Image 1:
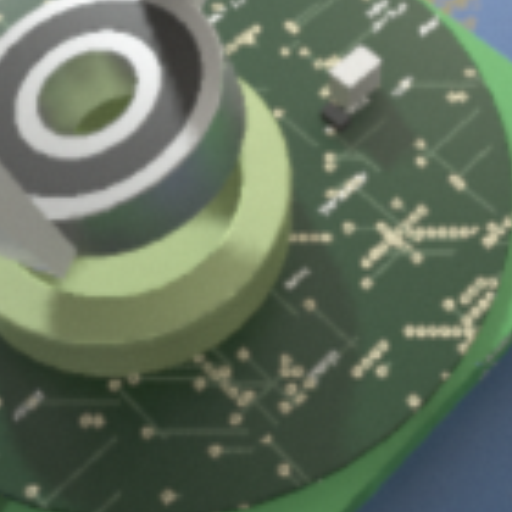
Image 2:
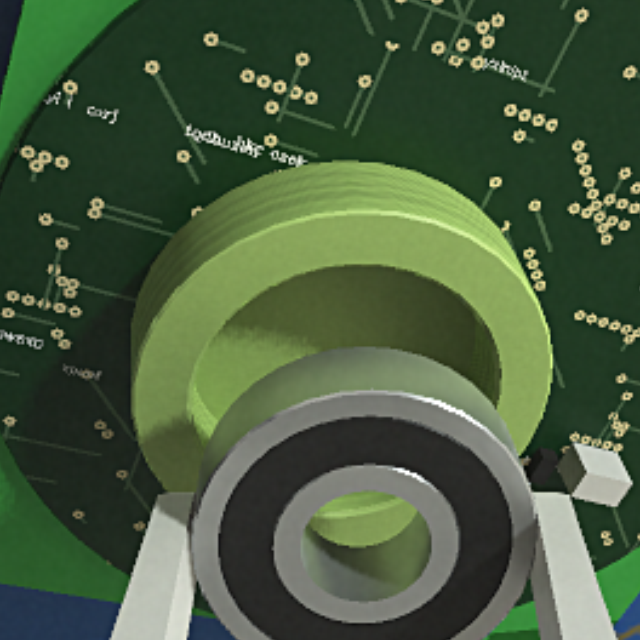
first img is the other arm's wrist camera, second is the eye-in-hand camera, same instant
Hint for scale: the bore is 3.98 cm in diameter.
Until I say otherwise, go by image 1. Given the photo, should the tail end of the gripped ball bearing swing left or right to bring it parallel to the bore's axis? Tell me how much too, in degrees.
12° right

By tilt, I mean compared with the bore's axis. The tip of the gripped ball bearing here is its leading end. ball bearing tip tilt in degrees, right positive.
12

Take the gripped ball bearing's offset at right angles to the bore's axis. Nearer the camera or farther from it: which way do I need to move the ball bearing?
Farther from it.

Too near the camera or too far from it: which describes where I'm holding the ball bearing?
Too near the camera.

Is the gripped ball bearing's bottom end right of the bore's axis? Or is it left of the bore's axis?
right

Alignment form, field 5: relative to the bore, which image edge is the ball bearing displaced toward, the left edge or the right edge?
Right edge
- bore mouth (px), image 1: x=117, y=180
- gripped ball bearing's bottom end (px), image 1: x=118, y=137
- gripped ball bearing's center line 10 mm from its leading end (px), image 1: x=91, y=99
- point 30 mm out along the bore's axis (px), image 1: x=85, y=66
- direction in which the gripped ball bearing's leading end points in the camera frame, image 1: [0.21, 0.55, 0.81]
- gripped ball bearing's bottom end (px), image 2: x=360, y=495
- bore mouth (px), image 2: x=346, y=401
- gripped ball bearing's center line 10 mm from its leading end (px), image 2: x=365, y=539
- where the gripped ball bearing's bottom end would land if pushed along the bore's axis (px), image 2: x=342, y=419
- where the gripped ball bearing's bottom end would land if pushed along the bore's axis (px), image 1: x=131, y=189

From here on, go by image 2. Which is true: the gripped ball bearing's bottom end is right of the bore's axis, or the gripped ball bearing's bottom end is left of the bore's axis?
left
